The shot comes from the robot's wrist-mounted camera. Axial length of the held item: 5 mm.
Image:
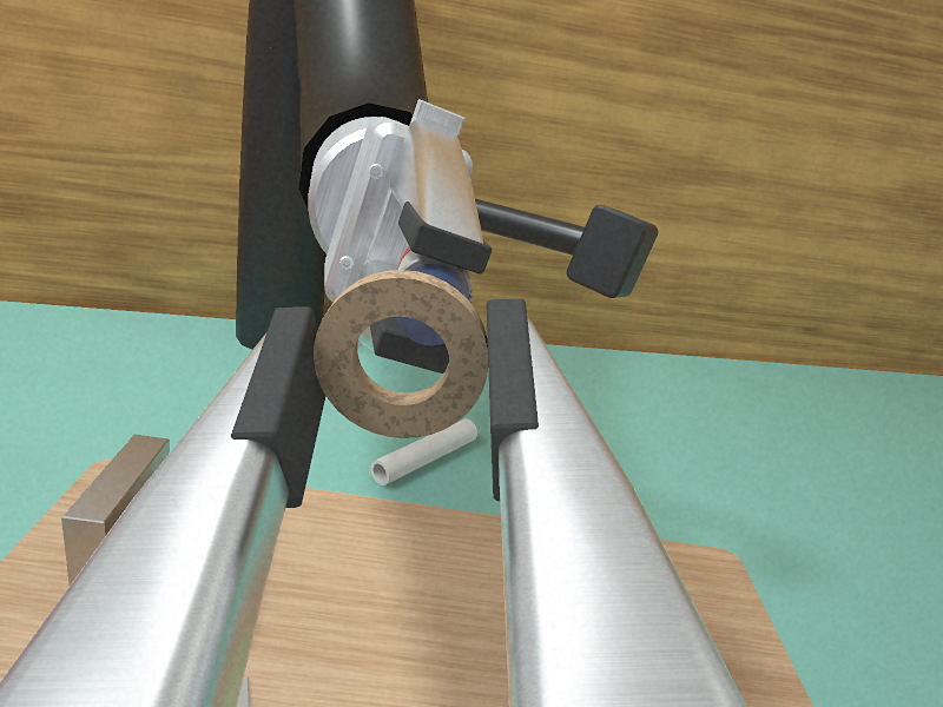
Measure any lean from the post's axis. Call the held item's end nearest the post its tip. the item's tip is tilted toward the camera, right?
yes

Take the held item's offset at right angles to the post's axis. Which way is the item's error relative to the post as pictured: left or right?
Left

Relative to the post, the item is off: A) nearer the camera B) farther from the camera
B
